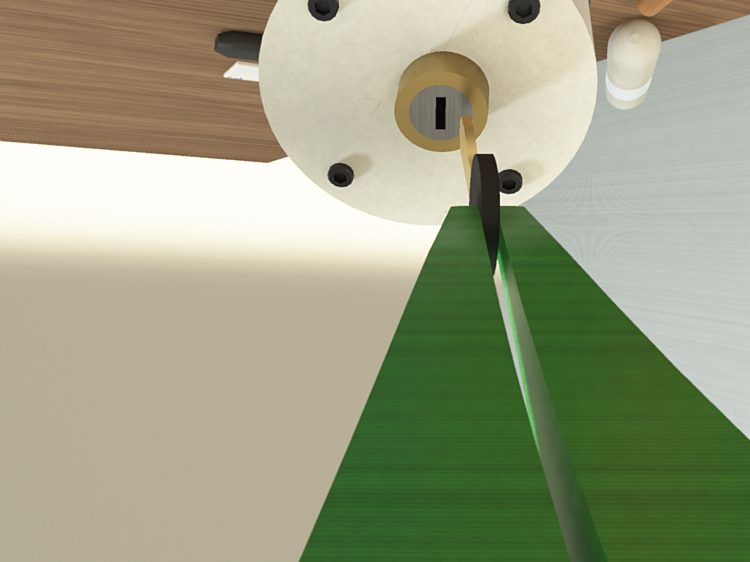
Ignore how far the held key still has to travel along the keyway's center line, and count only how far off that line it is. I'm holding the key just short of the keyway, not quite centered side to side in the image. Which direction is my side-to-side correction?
Leftward.
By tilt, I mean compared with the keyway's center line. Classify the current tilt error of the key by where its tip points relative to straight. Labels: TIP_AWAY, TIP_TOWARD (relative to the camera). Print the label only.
TIP_AWAY
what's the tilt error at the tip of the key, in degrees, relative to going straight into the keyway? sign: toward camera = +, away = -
-12°
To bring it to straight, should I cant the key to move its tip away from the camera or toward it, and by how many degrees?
Tip toward the camera, 12°
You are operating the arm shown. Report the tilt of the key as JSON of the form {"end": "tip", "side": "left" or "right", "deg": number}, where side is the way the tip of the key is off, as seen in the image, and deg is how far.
{"end": "tip", "side": "left", "deg": 6}
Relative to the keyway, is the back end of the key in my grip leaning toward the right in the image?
Yes
